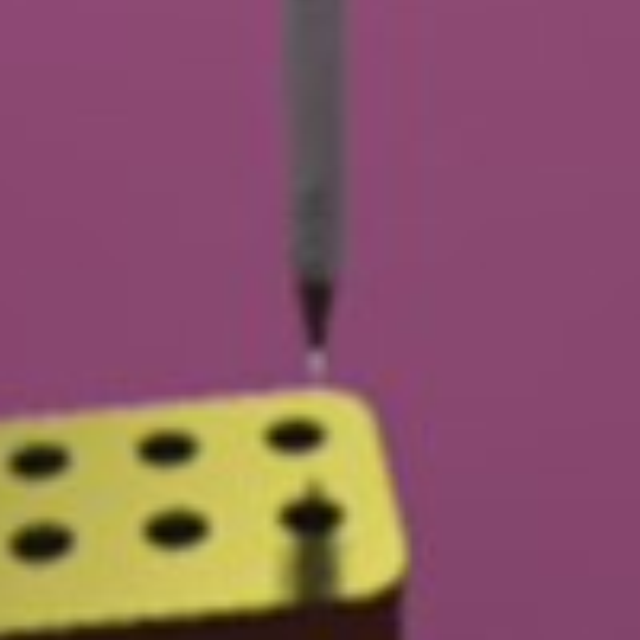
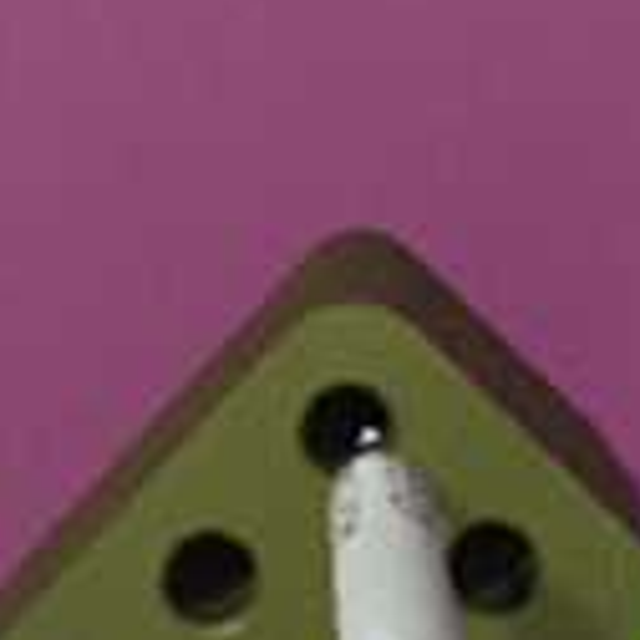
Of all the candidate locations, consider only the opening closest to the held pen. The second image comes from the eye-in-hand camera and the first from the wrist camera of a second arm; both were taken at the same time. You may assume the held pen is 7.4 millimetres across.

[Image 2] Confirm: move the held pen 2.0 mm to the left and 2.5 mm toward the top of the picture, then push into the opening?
No. That move goes the wrong way. Tilt the held pen's tail end 3 degrees to the left and 2 degrees toward the top of the picture, pivoting on its leading end. Shift the held pen 2.0 mm to the left and 2.5 mm toward the bottom of the picture. Then guide it straight in.
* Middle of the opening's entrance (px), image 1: [295, 436]
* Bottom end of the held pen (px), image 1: [316, 372]
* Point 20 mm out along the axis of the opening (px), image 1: [290, 313]
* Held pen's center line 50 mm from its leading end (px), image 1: [313, 37]
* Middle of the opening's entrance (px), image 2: [348, 433]
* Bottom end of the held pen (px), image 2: [369, 434]
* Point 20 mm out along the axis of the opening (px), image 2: [343, 499]
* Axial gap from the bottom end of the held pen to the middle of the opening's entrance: 10.1 mm
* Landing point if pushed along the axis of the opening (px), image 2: [371, 405]
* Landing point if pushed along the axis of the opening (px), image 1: [318, 432]
